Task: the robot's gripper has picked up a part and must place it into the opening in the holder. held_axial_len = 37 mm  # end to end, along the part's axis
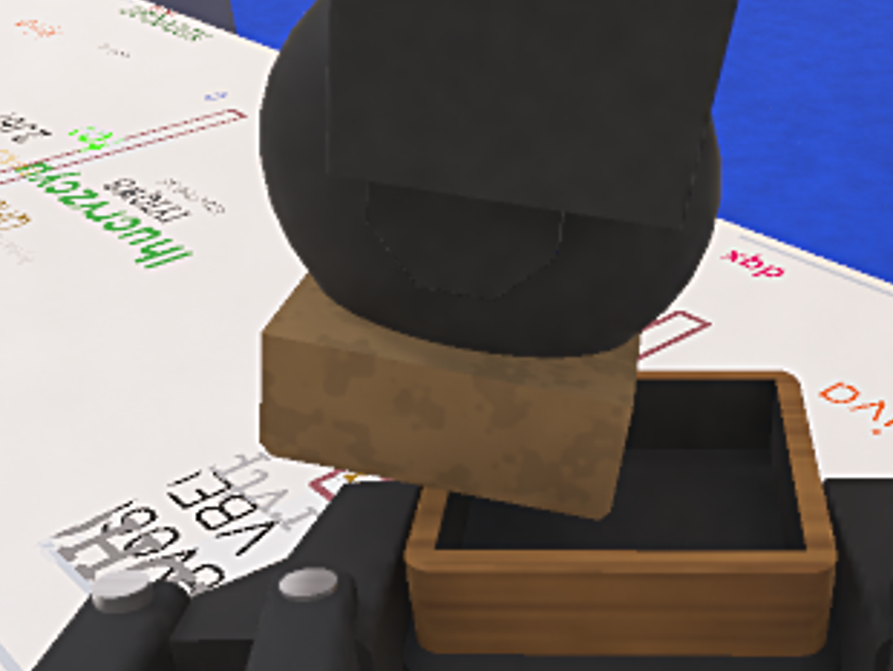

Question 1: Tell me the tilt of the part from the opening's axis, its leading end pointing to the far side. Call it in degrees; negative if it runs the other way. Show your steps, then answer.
If it were straight, the part would be seen about 62° from end-on
It's seen about 62° from end-on
Its back end leans 62 - 62 = 0°
Answer: 0
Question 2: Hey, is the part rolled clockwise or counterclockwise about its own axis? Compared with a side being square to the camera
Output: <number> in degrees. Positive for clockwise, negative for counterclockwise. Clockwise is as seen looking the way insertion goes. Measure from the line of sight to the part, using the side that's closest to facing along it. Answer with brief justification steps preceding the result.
Across its leading end, its midline runs from [316, 384] to [610, 442]
Square to the camera, that would run from [312, 392] to [610, 434]
So it's rolled about 6° clockwise
Answer: +6
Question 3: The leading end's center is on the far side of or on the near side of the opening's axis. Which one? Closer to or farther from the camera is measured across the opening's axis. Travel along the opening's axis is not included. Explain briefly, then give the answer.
Leading end at [464, 413], opening at [622, 455]
Gap along the axis ≈ 3.4 mm
Pushed straight in, it lands at [467, 444]
Its miss has a component of 18.1 px to the far side
Scale that way ≈ 5.29 px/mm
Offset = 18.1 / 5.29 = 3.4 mm
Answer: far side
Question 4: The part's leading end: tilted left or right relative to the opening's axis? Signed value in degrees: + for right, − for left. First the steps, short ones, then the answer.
Leading end at [464, 413]
10 mm back along its center line: [476, 314]
If it were straight, that would be at [454, 313]
The difference has a component of 21.9 px right
At about 11.24 px/mm, that's 21.9 / 11.24 = 1.9 mm
Its back end leans asin(1.9 / 10) = 11° that way, so its leading end points left
Answer: -11
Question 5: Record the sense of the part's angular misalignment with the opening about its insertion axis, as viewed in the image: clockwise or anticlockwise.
clockwise
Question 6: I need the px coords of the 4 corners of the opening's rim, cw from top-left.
[476, 379], [775, 378], [807, 551], [433, 550]
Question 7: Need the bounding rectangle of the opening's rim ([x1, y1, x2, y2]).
[433, 378, 807, 551]
